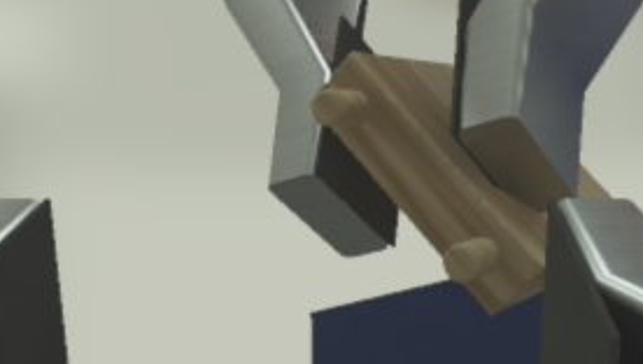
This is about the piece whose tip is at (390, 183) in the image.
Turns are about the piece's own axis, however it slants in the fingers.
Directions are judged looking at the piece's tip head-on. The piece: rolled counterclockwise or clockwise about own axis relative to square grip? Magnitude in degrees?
Counterclockwise, 30°
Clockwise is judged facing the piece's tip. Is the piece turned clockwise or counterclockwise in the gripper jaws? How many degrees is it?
Counterclockwise, 30°
